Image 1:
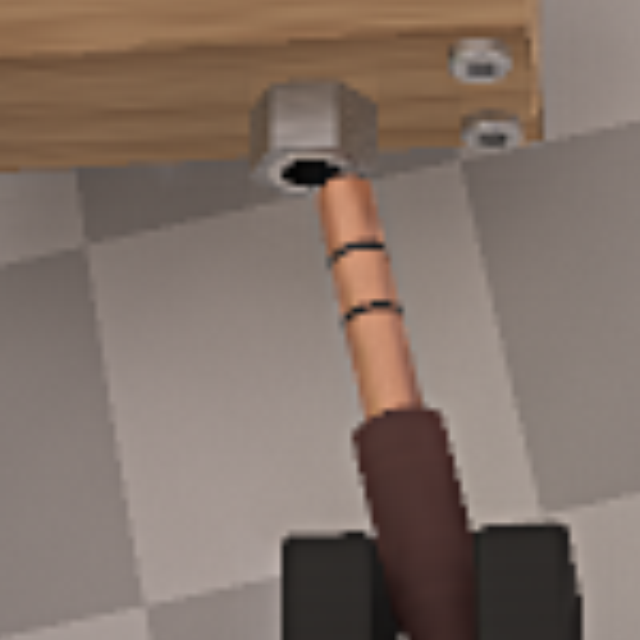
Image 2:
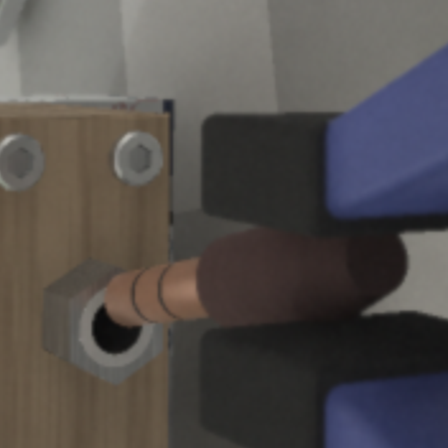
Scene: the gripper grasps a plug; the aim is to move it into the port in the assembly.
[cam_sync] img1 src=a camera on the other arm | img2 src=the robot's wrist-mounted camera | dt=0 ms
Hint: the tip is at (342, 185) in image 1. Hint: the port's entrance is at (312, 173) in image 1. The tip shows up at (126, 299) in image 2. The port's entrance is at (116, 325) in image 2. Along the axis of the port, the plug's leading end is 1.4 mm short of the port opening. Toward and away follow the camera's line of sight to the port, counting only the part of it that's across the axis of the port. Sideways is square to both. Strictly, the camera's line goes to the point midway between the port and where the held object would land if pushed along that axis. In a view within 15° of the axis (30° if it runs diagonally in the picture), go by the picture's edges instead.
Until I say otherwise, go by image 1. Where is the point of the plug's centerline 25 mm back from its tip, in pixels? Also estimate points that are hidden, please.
(388, 387)
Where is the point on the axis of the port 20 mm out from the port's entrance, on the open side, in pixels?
(309, 342)
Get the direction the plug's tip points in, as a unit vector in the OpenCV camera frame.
[-0.27, -0.85, 0.45]
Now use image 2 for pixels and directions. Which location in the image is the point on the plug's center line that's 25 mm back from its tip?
(217, 285)
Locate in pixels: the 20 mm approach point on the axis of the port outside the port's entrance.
(196, 355)
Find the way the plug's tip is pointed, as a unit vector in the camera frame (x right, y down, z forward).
[-0.42, 0.23, 0.88]
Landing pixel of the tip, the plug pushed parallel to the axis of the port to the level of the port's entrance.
(121, 297)
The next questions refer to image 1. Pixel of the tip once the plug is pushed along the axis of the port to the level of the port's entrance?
(342, 174)
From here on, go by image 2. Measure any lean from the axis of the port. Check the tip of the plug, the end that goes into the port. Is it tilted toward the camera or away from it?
Away from it
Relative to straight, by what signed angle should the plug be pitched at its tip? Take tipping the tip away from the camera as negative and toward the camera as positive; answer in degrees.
+7°
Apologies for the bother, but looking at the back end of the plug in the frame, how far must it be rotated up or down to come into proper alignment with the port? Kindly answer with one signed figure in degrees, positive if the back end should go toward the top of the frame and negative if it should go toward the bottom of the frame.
-10°
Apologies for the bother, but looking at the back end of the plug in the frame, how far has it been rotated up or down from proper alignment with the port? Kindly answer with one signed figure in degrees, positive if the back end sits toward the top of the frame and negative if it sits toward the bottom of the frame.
+10°
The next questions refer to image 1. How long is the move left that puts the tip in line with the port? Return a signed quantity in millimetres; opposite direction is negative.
3
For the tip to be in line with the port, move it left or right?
Left
